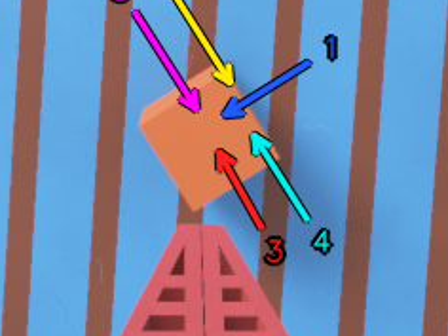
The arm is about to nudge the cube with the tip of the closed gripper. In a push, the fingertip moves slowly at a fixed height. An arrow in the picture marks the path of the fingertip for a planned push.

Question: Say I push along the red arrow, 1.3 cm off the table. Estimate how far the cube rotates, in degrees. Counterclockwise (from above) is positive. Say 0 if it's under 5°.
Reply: 0
